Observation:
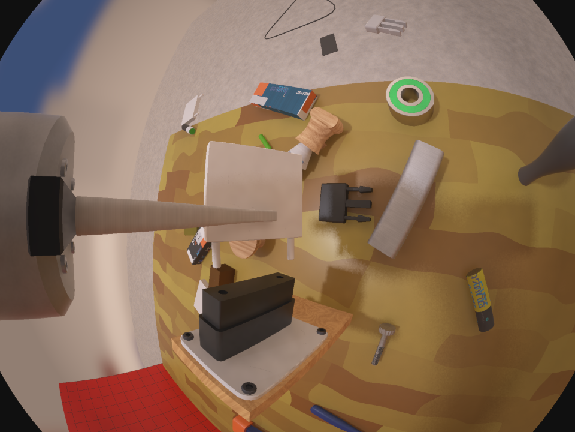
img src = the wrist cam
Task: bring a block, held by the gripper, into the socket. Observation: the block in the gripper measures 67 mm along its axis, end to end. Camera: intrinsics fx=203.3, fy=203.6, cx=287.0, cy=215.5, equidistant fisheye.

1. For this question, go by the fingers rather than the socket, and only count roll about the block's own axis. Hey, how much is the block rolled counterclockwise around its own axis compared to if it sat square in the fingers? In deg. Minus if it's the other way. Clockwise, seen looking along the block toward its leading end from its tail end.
-24
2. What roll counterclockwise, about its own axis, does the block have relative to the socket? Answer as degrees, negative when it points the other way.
-24
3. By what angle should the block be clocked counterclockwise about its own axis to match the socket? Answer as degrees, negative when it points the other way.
24
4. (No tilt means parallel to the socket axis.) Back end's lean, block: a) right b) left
b
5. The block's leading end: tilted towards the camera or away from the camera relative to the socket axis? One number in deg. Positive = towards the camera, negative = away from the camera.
1
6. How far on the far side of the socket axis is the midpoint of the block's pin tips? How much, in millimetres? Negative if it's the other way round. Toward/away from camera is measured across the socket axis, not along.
4.0
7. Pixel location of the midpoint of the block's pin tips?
(256,263)
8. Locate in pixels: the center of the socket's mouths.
(255,284)
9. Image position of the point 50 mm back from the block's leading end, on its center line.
(256,176)
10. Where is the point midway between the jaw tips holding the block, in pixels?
(260,215)
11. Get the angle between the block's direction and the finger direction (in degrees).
90°
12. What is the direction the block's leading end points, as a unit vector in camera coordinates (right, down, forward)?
[0.00, 1.00, 0.00]
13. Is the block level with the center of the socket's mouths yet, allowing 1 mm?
no
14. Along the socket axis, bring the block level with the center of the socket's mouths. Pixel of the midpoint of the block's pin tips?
(254,281)
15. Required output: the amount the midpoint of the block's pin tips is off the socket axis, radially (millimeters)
4.0 mm
